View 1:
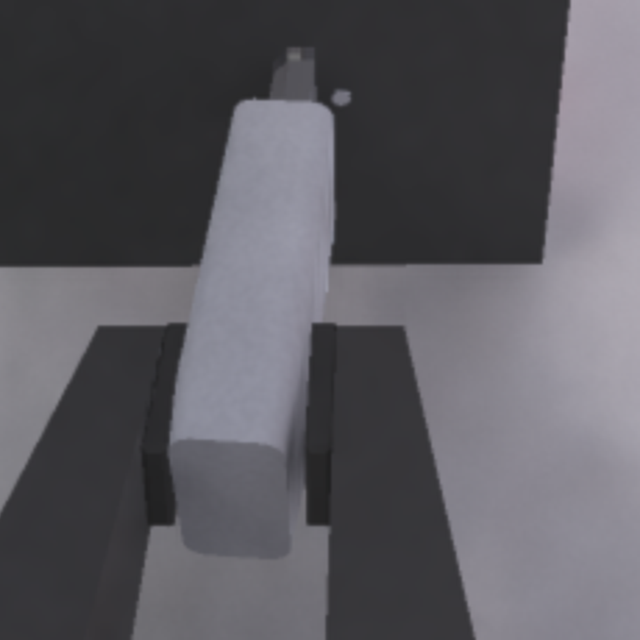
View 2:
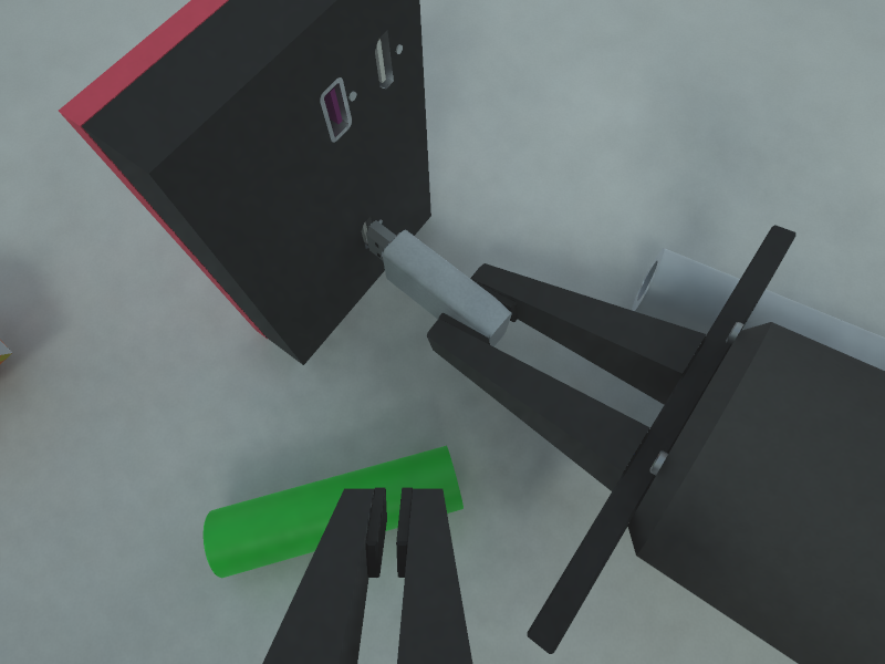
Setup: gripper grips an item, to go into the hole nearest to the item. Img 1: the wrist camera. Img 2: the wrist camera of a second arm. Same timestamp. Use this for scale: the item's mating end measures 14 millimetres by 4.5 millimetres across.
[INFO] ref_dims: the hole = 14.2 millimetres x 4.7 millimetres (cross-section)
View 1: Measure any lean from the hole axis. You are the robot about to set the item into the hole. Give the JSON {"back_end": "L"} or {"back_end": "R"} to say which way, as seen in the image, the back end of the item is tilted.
{"back_end": "L"}
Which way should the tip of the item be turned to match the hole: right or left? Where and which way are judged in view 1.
Left
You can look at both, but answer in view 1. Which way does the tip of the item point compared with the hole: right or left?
Right
